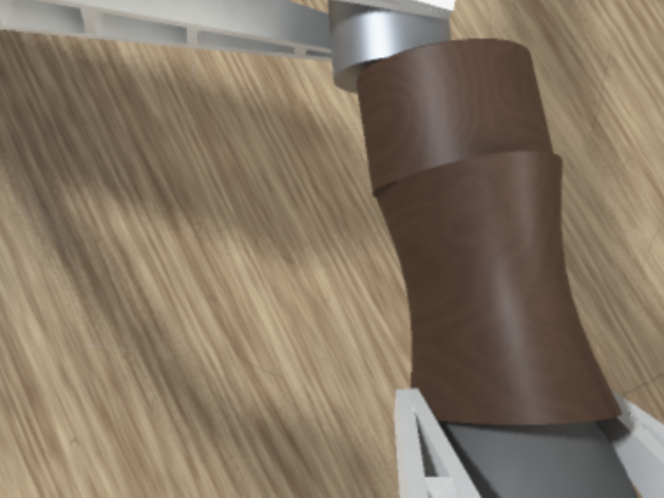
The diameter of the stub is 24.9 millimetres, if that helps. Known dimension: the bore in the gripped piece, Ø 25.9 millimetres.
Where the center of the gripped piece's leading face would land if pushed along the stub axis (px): [439, 65]
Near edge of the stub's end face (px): [389, 56]
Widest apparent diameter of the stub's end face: 122 px
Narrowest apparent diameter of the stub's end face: 38 px
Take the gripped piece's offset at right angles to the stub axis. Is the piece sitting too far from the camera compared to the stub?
No
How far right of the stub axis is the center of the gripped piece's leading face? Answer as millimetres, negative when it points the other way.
+9.3
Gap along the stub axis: 1.2 mm
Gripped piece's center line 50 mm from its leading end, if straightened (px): [472, 330]
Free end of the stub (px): [393, 76]
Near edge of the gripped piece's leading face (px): [440, 41]
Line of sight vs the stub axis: 71°
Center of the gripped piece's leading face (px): [440, 70]
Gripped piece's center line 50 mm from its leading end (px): [489, 330]
